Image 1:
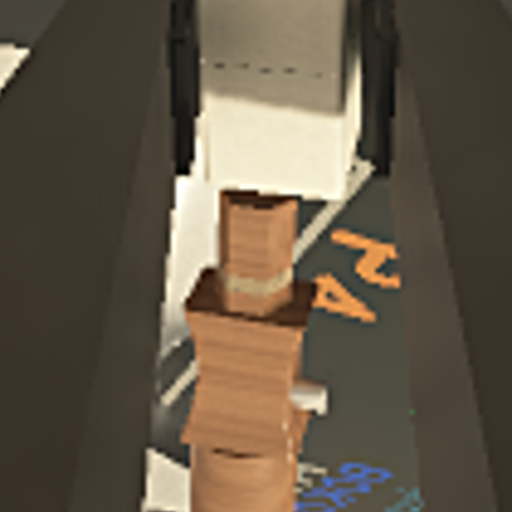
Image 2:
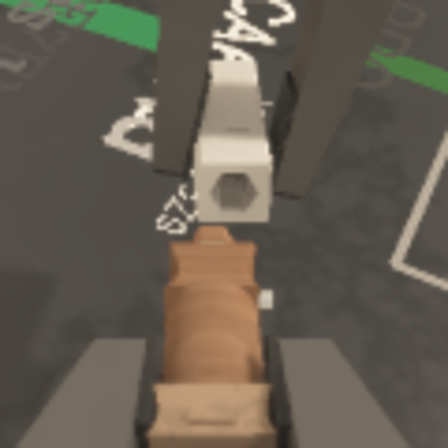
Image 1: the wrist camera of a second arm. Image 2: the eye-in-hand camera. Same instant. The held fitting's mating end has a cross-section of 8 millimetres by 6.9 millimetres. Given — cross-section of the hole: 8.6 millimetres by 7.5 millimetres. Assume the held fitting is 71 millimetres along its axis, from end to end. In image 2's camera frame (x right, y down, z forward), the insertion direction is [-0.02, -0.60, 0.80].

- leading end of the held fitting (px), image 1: (258, 193)
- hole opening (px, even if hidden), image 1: (284, 153)
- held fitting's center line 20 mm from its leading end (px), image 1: (249, 354)
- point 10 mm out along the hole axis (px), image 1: (286, 232)
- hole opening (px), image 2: (233, 193)
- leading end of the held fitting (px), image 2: (212, 246)
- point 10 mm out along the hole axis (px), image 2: (236, 223)
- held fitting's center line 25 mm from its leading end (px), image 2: (212, 303)
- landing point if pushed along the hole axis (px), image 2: (211, 216)
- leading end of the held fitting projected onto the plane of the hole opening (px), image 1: (255, 119)

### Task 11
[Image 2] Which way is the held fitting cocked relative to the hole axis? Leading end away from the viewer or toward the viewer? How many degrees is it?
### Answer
away, 14°

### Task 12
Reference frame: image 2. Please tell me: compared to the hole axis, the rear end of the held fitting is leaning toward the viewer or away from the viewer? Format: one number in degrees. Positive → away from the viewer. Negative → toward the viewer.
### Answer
-14

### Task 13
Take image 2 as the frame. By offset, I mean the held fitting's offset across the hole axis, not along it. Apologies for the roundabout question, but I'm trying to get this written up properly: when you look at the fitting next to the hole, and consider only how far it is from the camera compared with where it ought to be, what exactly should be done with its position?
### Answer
Move it closer to the camera

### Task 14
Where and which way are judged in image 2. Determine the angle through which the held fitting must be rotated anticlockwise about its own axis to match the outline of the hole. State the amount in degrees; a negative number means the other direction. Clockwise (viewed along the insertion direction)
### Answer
-1

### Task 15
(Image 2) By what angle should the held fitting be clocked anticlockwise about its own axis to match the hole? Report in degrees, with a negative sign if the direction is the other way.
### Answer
-1

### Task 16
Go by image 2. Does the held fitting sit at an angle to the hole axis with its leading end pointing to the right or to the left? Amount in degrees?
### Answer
0°

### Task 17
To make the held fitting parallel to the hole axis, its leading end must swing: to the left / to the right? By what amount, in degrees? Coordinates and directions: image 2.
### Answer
0°
